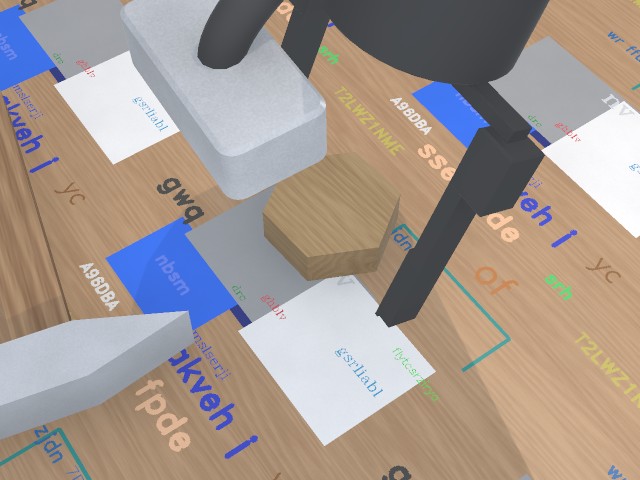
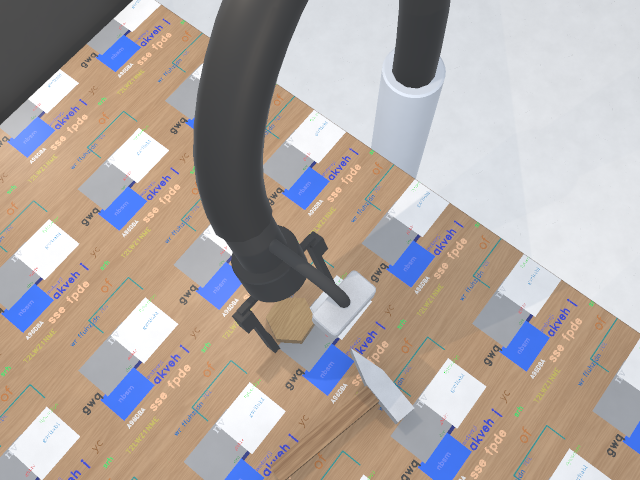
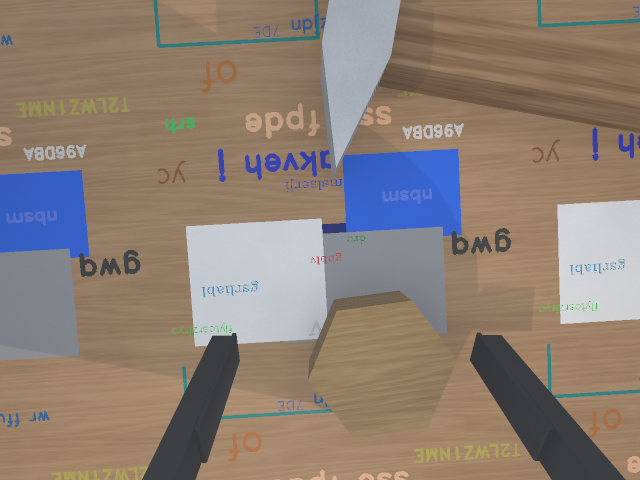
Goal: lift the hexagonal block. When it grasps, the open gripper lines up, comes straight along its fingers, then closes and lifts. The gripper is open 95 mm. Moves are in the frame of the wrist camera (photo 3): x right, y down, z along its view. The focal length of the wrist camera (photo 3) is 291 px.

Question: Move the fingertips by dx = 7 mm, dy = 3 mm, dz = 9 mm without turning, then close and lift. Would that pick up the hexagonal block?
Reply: Yes

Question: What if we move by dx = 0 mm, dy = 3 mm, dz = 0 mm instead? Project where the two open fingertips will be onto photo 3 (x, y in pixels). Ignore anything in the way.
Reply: (238, 354) and (472, 353)

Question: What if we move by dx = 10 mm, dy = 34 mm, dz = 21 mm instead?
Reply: (272, 401) and (471, 400)

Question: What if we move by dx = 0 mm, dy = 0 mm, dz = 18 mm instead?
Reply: (249, 332) and (452, 332)

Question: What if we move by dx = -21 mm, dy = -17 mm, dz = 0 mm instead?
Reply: (187, 303) and (421, 303)
